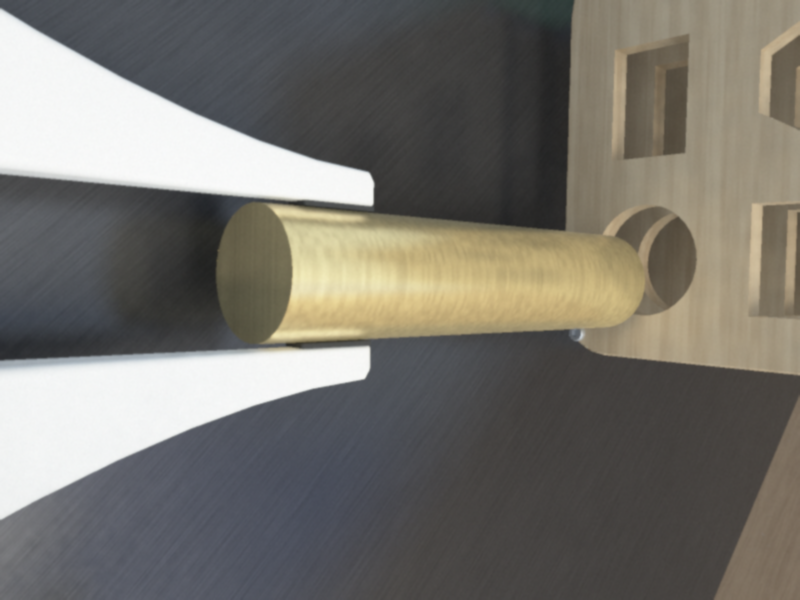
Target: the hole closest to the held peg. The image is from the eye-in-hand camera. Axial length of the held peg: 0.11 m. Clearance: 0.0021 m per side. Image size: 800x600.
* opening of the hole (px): (643, 260)
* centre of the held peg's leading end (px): (603, 281)
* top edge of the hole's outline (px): (646, 204)
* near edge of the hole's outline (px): (696, 261)
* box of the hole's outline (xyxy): [596, 204, 696, 315]
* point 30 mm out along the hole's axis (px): (577, 256)
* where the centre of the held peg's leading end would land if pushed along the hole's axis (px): (608, 281)
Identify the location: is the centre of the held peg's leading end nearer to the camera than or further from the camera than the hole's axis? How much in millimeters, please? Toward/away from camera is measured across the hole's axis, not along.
further, 10.4 mm
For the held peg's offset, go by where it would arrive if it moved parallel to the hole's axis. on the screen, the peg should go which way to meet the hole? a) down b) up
b
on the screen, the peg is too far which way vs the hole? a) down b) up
a
